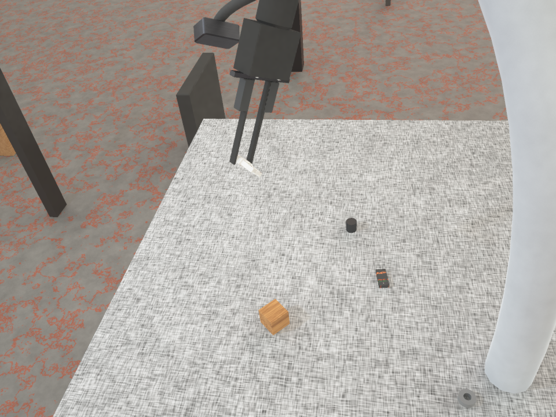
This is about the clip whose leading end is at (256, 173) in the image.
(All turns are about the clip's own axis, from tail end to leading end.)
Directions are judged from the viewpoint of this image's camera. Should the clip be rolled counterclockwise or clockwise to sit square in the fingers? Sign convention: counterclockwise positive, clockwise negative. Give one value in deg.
25
